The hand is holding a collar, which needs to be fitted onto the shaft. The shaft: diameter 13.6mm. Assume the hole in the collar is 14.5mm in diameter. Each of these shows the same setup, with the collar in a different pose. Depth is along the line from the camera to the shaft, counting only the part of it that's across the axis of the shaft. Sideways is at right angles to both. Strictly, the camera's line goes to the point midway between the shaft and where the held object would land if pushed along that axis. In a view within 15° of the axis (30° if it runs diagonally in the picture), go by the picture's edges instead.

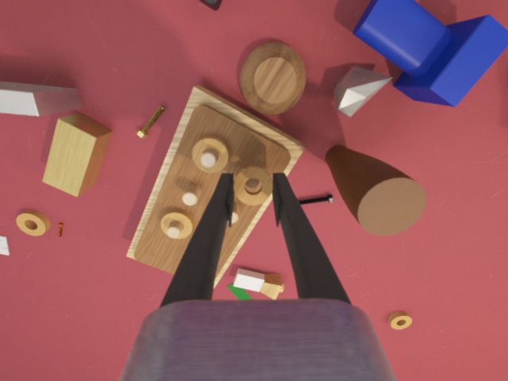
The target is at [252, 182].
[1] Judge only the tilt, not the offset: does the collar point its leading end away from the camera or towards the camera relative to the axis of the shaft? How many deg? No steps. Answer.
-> 11 degrees away
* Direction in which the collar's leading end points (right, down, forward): [-0.01, -0.26, 0.97]
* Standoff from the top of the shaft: 7.7 mm

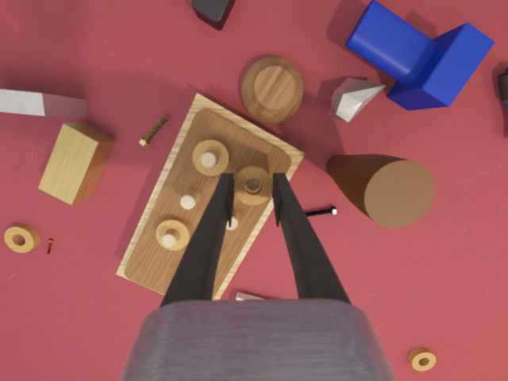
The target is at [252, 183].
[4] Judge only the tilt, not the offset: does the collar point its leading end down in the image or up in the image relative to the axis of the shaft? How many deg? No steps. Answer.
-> 0 degrees
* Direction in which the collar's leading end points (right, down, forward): [-0.07, -0.26, 0.96]
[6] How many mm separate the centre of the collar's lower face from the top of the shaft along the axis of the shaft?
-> Unclear from nearly end-on: probably 0 to 12 mm. A side view would settle it.

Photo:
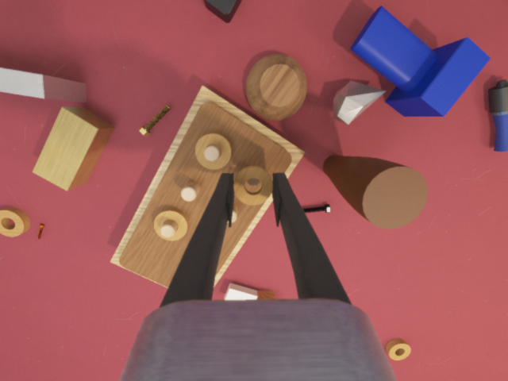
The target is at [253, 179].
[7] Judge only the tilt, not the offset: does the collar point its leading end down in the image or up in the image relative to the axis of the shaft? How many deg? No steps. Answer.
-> 2 degrees down
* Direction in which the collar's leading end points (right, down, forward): [-0.01, -0.26, 0.97]
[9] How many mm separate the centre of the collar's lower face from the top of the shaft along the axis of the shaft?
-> Unclear from nearly end-on: probably 0 to 18 mm. A side view would settle it.

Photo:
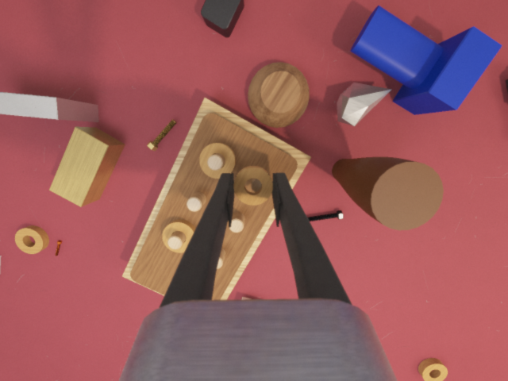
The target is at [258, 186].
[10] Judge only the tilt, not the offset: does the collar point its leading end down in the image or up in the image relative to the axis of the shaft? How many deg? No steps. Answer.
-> 2 degrees up
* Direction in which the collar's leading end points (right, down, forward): [-0.01, -0.26, 0.97]
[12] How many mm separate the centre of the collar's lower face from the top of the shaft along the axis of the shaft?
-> Unclear from nearly end-on: probably 0 to 13 mm. A side view would settle it.

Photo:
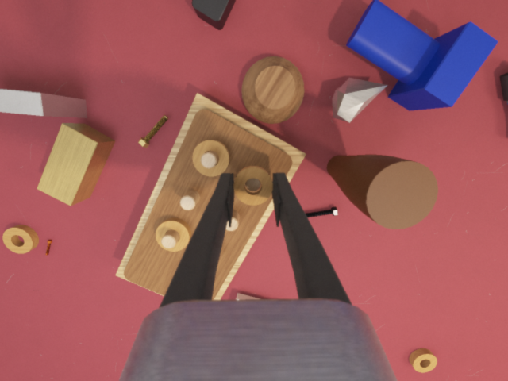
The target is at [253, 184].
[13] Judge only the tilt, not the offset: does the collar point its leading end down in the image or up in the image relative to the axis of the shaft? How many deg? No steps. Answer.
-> 0 degrees
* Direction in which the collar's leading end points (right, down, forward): [-0.01, -0.26, 0.97]
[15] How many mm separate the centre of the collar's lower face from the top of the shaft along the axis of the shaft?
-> Unclear from nearly end-on: probably 0 to 10 mm. A side view would settle it.

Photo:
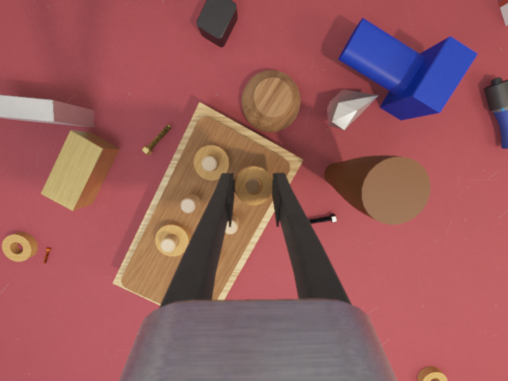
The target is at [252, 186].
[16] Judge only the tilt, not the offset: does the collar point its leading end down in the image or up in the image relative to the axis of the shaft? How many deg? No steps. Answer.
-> 1 degree up
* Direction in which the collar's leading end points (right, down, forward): [-0.22, -0.17, 0.96]
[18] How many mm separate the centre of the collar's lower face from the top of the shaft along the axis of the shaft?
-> Unclear from nearly end-on: probably 0 to 16 mm. A side view would settle it.

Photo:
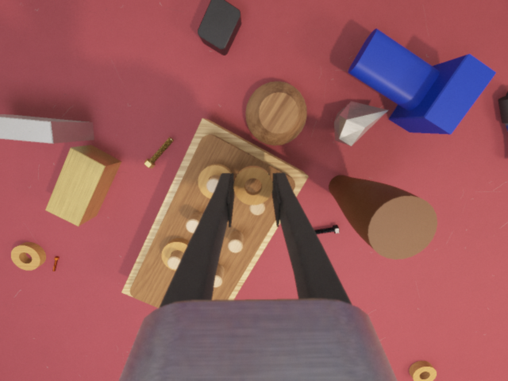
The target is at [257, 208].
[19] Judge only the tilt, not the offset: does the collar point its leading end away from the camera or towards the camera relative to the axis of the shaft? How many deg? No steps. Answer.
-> 0 degrees
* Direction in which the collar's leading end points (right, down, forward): [-0.01, -0.26, 0.96]
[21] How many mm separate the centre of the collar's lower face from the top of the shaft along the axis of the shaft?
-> Unclear at this size: probably 0 to 10 mm. A closer look would help.

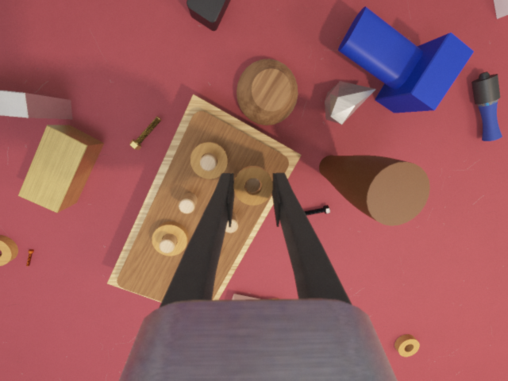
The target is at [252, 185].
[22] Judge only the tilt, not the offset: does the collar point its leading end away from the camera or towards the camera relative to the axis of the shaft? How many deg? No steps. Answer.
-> 3 degrees away
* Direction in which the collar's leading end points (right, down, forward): [-0.02, -0.24, 0.97]
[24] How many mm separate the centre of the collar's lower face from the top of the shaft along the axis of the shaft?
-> Unclear at this size: probably 0 to 12 mm. A closer look would help.
